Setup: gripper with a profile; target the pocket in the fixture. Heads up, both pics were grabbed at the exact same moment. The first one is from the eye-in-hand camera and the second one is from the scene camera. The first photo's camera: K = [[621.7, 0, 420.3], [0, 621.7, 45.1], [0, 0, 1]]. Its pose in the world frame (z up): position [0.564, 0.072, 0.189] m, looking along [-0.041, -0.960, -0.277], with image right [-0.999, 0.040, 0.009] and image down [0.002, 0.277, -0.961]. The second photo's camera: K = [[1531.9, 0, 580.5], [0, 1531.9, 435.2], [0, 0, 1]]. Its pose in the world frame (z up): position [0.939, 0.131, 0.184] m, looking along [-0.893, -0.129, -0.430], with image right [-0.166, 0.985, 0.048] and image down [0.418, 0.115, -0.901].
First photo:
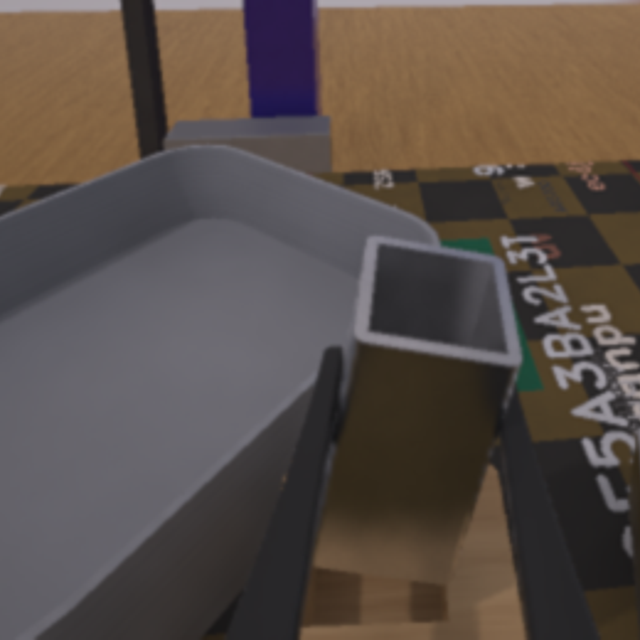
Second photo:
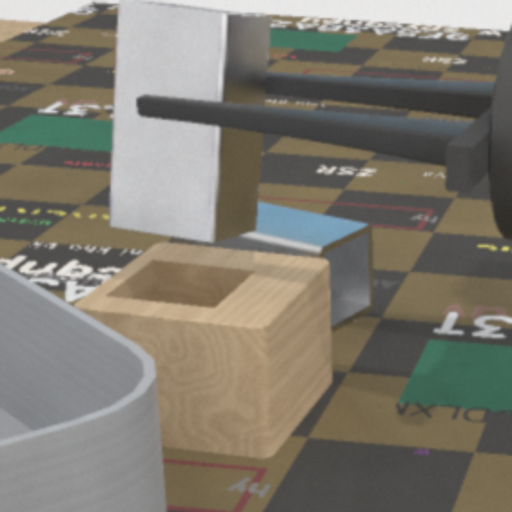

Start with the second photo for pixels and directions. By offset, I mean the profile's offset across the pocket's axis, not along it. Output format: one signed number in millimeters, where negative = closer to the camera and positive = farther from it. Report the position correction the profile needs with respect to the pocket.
-1.3
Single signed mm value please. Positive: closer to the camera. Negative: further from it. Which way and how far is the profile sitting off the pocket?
-1.3
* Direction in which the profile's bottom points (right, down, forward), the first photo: [-0.20, 0.93, 0.31]
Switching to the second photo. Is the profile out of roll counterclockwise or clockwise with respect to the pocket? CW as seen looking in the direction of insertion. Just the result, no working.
Clockwise
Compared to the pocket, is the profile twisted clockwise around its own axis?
Yes
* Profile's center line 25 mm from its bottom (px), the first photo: (406, 416)
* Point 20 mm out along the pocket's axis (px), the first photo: (376, 480)
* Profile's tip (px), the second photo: (184, 227)
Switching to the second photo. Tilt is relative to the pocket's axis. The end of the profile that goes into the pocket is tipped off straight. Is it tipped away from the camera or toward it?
toward
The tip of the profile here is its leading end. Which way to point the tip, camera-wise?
Away from the camera.
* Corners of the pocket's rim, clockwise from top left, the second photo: (104, 296), (152, 259), (256, 270), (214, 308)
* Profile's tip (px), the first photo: (384, 500)
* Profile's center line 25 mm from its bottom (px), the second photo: (189, 133)
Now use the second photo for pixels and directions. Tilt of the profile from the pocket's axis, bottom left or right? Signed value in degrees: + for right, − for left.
-6.8
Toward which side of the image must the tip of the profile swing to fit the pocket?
Right
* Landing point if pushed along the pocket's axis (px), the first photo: (385, 550)
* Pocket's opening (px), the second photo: (182, 283)
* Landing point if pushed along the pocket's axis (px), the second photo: (188, 281)
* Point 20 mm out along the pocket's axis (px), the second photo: (177, 212)
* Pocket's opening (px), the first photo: (377, 547)
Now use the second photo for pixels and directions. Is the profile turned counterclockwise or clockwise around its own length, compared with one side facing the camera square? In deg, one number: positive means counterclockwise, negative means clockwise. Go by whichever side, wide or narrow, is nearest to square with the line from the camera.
-24.5
